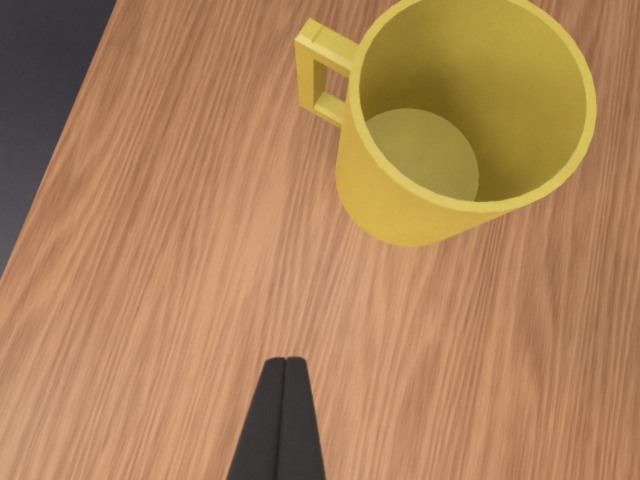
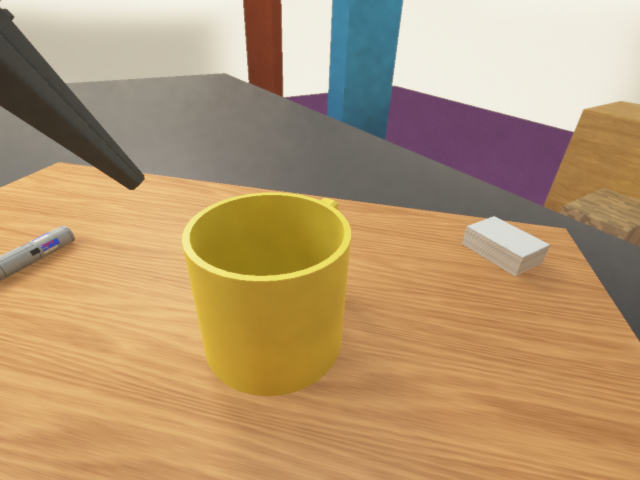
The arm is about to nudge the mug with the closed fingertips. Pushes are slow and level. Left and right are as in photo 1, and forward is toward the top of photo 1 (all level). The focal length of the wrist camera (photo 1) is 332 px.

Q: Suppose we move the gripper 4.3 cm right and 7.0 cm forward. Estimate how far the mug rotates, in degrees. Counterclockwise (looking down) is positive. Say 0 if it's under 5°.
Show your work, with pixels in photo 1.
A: The push goes from (286, 364) to (411, 158).
In photo 1, it goes mostly up.
The center of mass is at (417, 144). Projected to the push's height, it's at (451, 93).
The push's line passes through the center of mass.
Pushing up, through the center of mass, slides it with almost no turn.
Answer: 0
